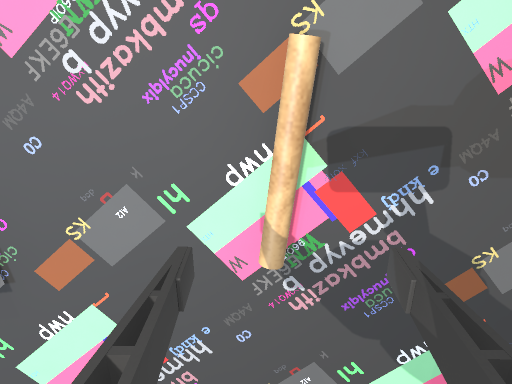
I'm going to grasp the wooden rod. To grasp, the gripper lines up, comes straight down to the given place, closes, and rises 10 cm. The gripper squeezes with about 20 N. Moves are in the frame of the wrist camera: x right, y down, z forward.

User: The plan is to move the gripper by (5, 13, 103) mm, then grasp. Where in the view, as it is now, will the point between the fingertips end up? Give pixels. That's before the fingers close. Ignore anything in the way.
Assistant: (282, 251)

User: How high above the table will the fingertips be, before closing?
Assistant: 5 mm

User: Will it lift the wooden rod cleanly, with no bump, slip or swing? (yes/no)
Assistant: yes

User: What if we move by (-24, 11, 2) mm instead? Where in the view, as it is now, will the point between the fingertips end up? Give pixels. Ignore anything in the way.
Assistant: (227, 291)

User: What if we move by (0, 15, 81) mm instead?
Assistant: (276, 260)

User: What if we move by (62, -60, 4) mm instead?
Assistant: (452, 101)
